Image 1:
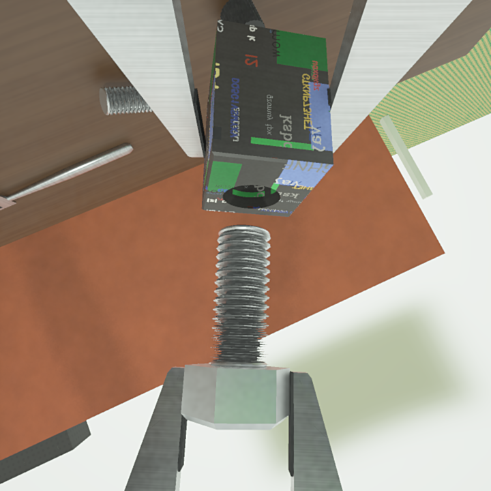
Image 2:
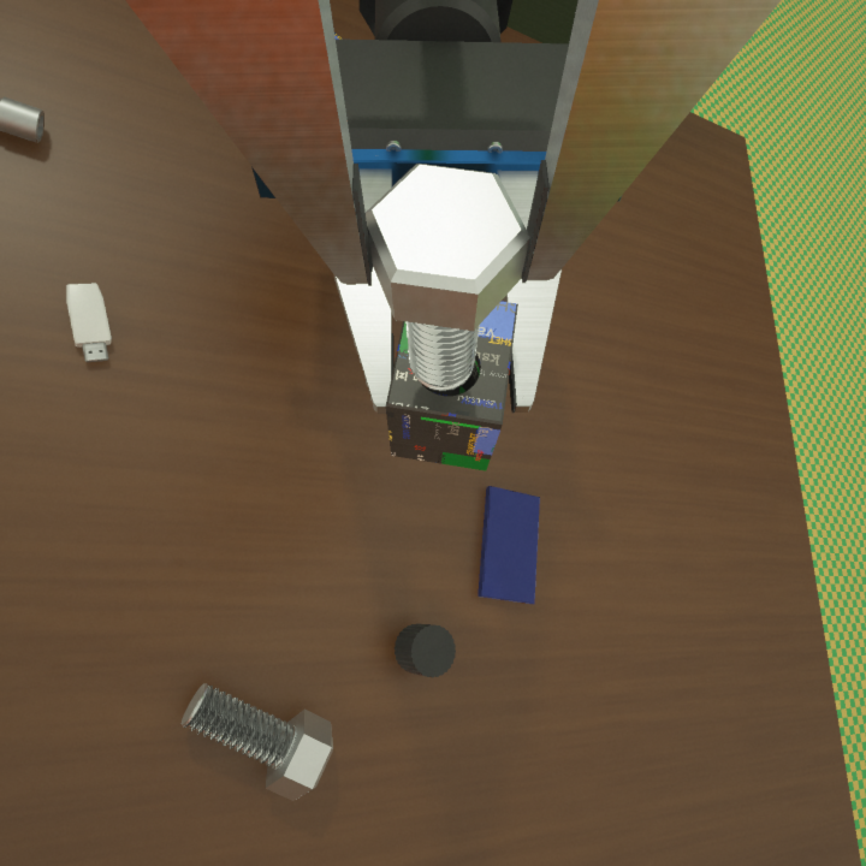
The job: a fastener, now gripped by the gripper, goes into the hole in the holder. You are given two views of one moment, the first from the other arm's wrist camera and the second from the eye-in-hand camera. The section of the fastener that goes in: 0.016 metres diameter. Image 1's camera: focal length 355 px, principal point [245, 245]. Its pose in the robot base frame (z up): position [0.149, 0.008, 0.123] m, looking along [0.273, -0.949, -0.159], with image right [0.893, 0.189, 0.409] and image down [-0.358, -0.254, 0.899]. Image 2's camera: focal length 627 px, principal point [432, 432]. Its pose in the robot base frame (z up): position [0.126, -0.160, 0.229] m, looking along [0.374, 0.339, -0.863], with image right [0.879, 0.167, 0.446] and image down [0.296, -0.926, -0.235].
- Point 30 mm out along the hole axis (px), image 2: [454, 302]
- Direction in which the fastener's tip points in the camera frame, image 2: [0.00, 0.36, 0.93]
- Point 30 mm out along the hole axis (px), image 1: [250, 298]

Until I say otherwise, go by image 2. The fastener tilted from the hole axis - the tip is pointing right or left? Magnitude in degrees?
1° right
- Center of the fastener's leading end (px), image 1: [244, 232]
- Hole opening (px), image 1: [251, 197]
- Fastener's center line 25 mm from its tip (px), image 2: [443, 306]
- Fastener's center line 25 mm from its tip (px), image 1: [240, 317]
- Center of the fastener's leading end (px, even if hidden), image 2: [441, 362]

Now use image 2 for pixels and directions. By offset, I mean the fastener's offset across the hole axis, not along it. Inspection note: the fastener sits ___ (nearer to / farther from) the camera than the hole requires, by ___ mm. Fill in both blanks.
Nearer to, 4 mm

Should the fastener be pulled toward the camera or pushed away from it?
pushed
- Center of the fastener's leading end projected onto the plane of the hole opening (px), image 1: [244, 202]
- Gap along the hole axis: 10 mm
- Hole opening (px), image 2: [447, 366]
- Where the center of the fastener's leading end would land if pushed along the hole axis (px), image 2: [440, 379]
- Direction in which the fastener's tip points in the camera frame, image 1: [0.04, -0.96, 0.28]

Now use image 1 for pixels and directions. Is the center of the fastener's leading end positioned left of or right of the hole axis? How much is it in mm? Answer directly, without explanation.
2 mm left

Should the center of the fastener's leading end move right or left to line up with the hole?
Right
